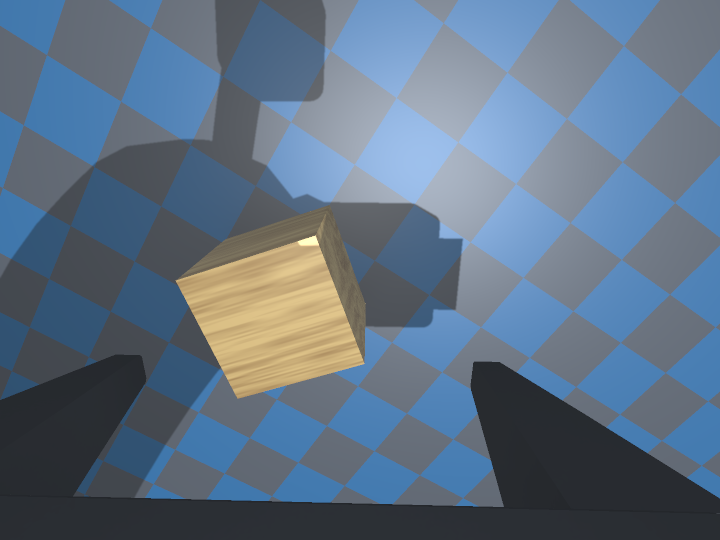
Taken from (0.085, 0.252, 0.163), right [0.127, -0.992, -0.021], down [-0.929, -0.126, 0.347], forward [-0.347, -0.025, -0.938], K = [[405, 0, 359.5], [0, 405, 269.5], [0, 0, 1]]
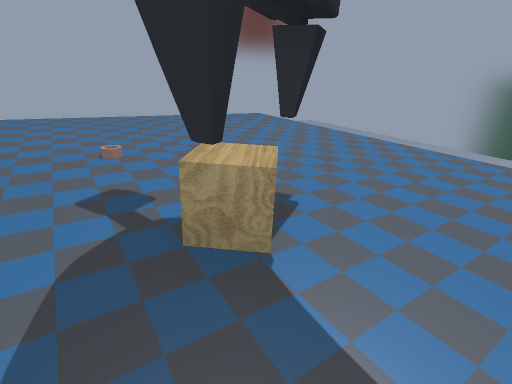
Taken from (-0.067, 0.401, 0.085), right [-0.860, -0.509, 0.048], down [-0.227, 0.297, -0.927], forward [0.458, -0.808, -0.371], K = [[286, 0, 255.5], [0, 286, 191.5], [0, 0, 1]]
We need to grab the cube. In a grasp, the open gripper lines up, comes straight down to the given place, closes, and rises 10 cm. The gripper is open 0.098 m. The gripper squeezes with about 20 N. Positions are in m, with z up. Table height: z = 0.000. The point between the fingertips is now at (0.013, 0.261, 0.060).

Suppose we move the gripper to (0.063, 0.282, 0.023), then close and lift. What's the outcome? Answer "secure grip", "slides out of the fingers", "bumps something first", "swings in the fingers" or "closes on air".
closes on air

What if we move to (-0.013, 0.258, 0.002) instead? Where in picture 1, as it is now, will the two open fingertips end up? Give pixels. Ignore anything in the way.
(219, 344) and (434, 348)

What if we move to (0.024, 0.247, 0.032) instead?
(222, 300) and (498, 305)

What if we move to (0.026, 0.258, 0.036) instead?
(187, 296) and (473, 301)
